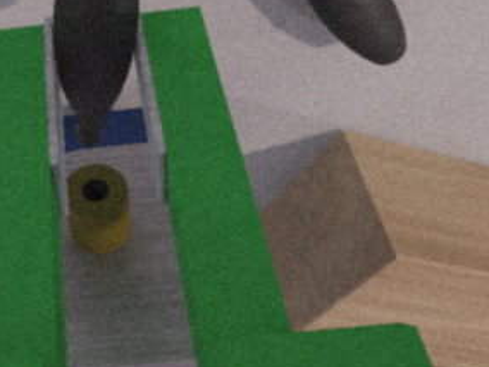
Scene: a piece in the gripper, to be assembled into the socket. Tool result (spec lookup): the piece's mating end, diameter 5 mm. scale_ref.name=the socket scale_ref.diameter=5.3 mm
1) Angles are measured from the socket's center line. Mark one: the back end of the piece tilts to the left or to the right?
right
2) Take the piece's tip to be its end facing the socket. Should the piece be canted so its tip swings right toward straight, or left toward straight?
Right
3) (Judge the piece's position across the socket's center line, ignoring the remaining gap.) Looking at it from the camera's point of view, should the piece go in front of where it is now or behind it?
front
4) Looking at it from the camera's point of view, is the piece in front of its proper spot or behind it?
behind
